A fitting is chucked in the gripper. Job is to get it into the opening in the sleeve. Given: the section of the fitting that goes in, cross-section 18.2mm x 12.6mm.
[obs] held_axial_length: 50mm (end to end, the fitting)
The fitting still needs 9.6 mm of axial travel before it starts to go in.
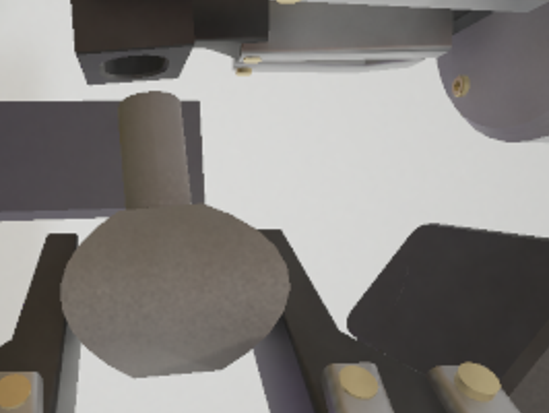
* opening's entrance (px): (134, 68)
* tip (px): (148, 108)
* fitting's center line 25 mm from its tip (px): (159, 229)
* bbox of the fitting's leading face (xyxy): [118, 91, 178, 122]
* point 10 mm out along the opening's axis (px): (138, 114)
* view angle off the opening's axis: 76 degrees
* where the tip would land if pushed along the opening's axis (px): (144, 61)
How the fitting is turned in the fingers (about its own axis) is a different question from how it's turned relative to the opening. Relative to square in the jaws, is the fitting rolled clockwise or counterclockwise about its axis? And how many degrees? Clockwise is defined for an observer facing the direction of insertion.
1 degree counterclockwise
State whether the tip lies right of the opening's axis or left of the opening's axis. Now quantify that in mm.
2.3 mm right
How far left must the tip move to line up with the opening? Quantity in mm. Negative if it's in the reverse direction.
2.3
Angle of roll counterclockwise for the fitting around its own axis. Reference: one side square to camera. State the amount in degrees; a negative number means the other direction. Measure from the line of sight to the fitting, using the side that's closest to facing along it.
-3
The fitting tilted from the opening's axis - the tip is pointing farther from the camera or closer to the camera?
farther
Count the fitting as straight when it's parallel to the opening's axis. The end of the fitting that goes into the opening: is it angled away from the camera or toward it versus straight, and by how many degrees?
Away from the camera, 12°
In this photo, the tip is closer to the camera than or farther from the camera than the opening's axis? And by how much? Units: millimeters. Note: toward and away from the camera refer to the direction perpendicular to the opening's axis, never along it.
5.1 mm closer
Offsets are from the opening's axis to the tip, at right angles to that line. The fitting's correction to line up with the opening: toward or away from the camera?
Away
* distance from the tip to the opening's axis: 5.6 mm
